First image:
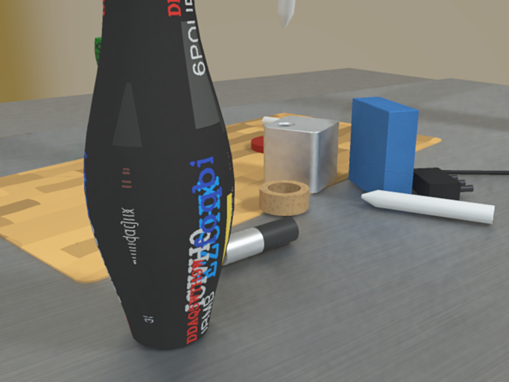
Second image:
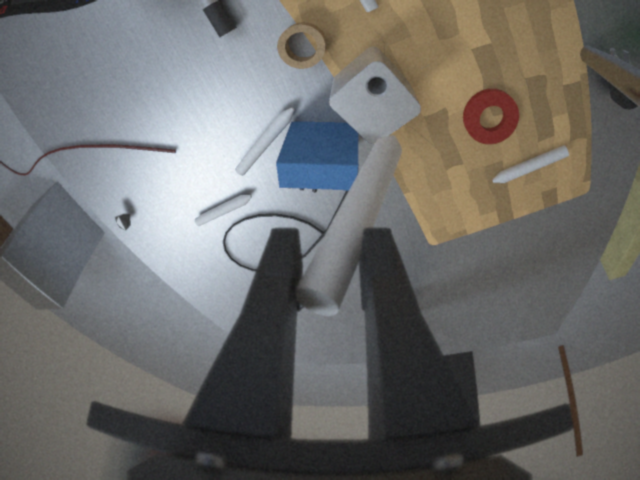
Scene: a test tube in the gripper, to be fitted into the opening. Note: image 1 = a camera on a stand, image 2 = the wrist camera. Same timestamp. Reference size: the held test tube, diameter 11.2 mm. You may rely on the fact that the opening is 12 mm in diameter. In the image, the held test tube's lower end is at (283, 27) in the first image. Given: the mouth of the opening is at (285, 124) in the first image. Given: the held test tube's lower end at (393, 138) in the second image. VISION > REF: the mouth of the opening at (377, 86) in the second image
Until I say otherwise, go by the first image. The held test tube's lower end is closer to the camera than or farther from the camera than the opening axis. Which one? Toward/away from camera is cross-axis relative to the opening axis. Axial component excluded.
farther

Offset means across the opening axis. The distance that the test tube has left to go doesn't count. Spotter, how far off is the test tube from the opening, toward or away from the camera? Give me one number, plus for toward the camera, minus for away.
-1.9 mm

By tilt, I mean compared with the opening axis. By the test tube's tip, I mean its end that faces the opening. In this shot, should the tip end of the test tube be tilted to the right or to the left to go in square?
It should be tilted to the right.

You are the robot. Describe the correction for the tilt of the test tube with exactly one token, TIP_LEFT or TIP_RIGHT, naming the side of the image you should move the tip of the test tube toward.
TIP_RIGHT

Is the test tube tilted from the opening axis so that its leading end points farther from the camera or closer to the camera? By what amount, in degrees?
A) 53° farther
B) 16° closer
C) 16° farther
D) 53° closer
C

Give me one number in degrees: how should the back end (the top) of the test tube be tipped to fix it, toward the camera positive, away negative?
-16°
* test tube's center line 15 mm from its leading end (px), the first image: (286, 5)
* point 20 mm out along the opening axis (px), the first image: (285, 96)
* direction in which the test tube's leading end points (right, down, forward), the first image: [-0.08, 0.81, 0.59]
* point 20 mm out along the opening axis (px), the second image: (379, 98)
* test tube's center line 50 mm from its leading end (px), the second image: (357, 214)
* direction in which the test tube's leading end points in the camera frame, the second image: [0.38, -0.70, 0.60]
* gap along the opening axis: 67.5 mm
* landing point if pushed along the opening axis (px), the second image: (381, 85)
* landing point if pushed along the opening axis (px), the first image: (282, 124)

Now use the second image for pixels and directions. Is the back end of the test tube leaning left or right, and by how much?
Left, 17°
